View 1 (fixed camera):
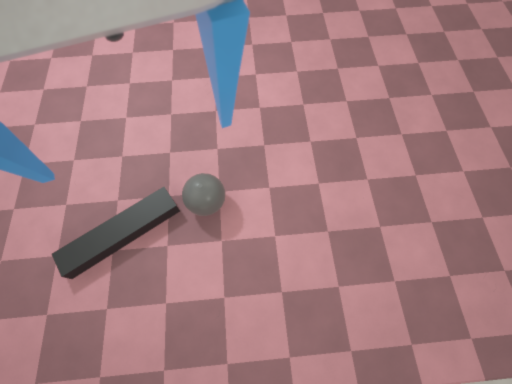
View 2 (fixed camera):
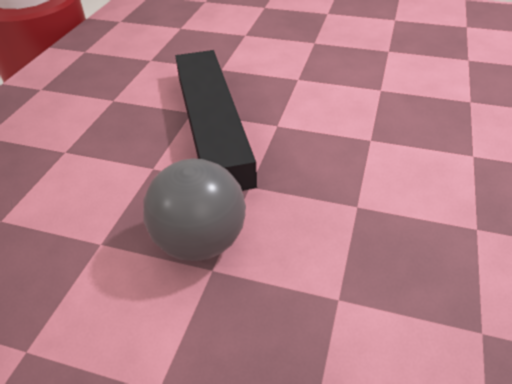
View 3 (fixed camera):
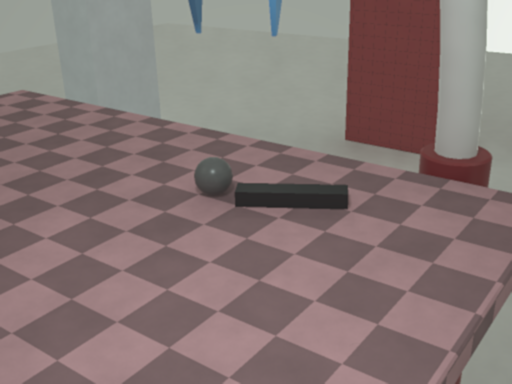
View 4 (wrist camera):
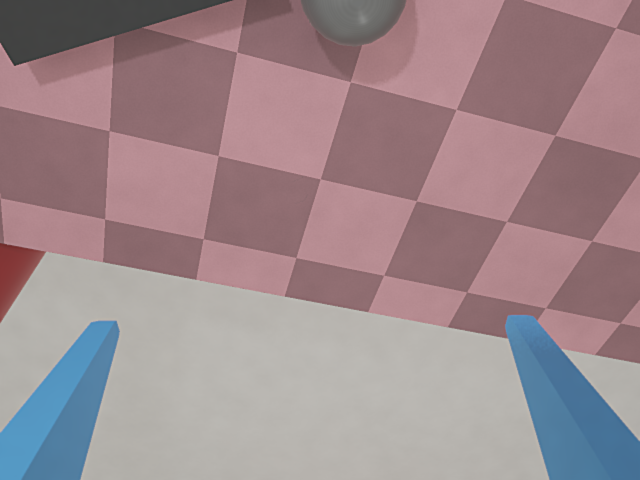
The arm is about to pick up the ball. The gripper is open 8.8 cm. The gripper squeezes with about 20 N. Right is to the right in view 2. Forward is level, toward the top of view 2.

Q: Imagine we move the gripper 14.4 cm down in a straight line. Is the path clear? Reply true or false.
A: true
